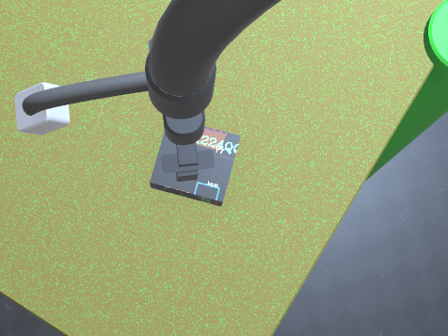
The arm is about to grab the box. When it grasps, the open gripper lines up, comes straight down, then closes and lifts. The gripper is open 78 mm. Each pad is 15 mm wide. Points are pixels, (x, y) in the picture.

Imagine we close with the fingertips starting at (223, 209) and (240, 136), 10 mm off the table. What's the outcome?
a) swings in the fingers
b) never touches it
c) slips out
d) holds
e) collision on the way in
d
